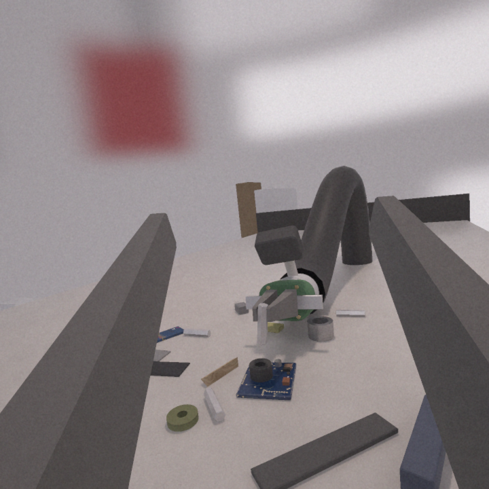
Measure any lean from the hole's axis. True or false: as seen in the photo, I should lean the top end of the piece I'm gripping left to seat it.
True

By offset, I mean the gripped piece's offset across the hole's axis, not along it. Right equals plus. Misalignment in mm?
3.7 mm

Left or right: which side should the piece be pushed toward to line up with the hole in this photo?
left
